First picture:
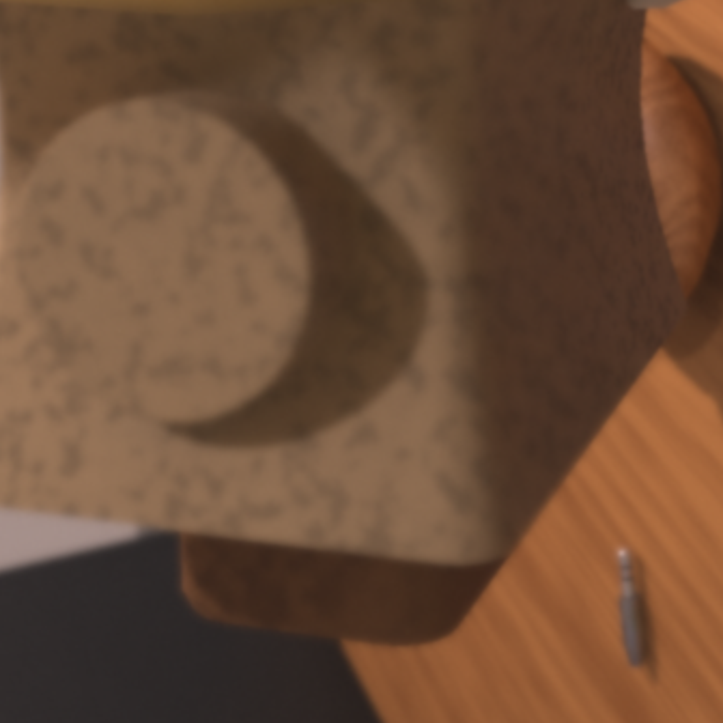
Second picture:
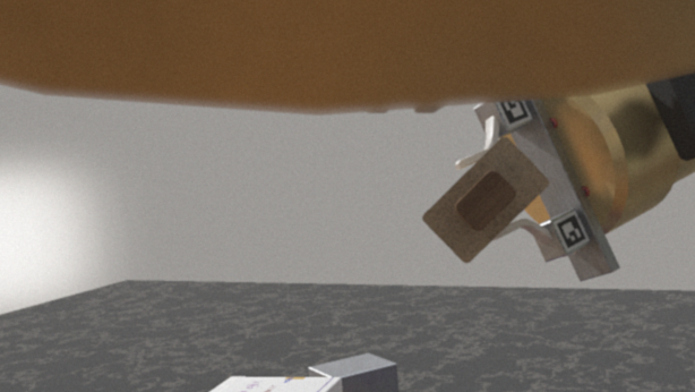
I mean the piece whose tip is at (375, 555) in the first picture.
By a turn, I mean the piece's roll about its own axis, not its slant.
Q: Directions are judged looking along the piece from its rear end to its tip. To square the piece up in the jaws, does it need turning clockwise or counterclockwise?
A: Counterclockwise
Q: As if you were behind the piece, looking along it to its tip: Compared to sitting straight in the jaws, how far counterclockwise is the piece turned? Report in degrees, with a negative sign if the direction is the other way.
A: -19
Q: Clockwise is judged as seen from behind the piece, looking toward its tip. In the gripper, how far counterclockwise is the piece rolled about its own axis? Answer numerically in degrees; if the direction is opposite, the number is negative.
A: -19
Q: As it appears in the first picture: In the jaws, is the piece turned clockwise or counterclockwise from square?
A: Clockwise
